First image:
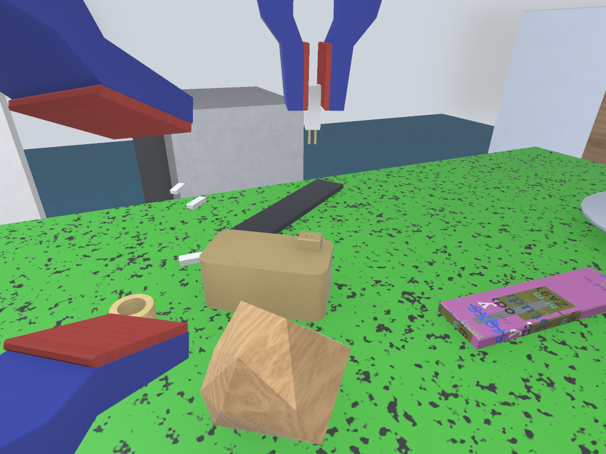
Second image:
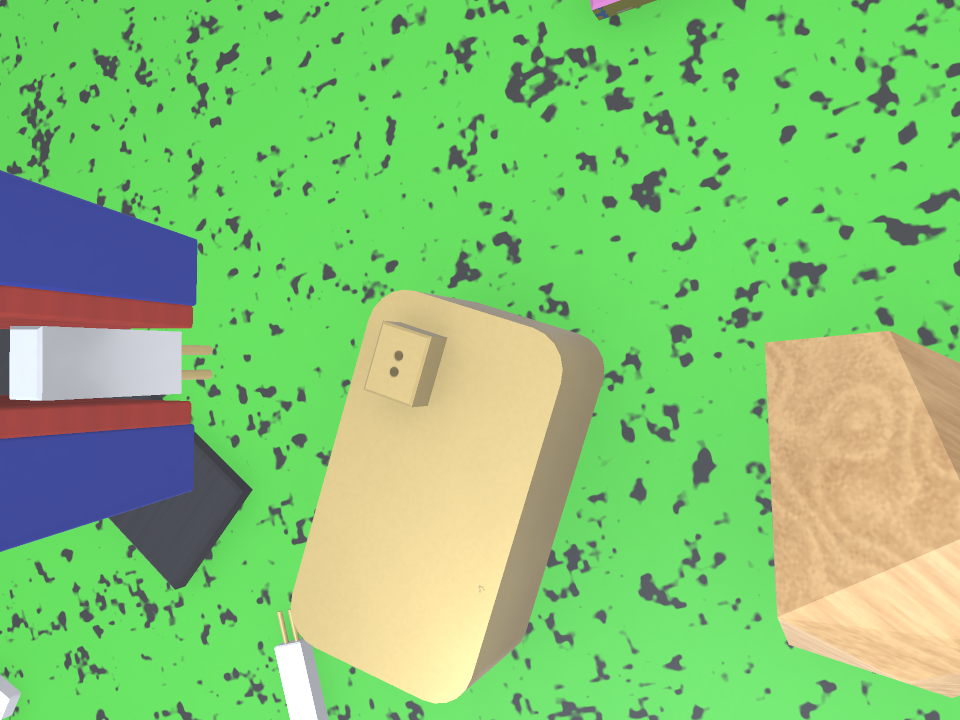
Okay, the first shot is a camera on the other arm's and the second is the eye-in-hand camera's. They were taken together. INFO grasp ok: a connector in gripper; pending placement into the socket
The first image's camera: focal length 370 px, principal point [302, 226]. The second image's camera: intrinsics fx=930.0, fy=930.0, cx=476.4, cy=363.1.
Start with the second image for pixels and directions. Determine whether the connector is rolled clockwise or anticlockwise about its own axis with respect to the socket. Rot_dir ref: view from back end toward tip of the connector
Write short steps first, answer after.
Across its tip, its midline runs from [208, 378] to [208, 345]
Matched to the socket, that would run from [204, 378] to [212, 346]
So it's rolled about 17° anticlockwise
=> Anticlockwise
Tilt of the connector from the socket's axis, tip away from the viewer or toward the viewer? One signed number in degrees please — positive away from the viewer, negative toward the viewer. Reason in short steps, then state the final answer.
If it were straight, the connector would be seen about 37° from end-on
It's seen about 38° from end-on
Its back end leans 38 - 37 = 1° away from the viewer, so its tip points toward the viewer
=> -1
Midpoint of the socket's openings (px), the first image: [310, 235]
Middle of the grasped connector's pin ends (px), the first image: [312, 143]
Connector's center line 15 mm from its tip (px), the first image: [312, 107]
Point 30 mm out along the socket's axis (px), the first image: [311, 176]
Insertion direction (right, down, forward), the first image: [-0.01, 0.89, 0.46]
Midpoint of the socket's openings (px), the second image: [395, 363]
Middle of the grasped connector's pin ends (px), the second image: [208, 362]
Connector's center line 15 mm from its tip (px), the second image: [103, 362]
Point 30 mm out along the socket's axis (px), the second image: [285, 362]
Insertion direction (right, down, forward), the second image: [0.36, 0.00, 0.93]
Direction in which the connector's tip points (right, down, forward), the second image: [0.37, 0.00, 0.93]
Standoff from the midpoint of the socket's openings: 44.5 mm
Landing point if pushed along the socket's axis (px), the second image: [396, 363]
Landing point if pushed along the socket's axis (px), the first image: [310, 235]
